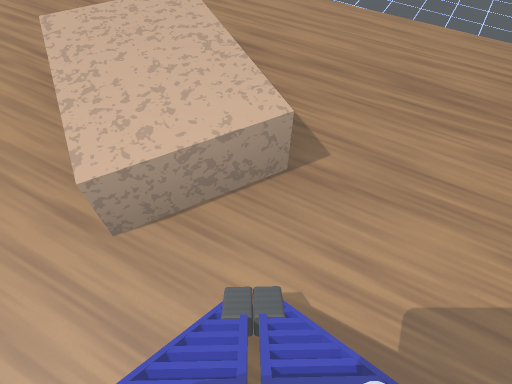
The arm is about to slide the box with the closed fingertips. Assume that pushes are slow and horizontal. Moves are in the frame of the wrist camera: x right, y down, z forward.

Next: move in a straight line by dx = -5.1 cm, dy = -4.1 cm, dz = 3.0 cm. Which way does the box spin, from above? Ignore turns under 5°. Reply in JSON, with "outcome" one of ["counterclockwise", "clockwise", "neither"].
{"outcome": "clockwise"}
